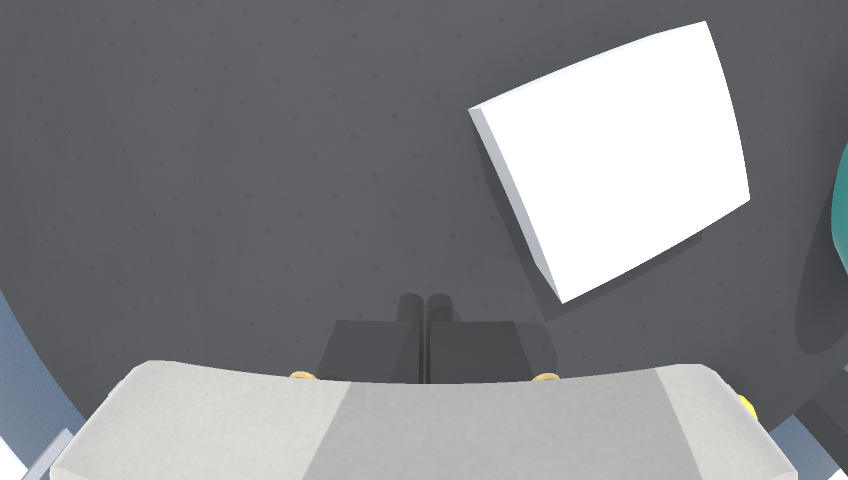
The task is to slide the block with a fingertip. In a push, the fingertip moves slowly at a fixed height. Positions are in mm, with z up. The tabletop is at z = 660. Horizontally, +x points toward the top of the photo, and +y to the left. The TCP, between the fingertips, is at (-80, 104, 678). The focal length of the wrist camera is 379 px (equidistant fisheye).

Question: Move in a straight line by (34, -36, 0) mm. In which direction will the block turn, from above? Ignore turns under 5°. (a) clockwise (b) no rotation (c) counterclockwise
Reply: b
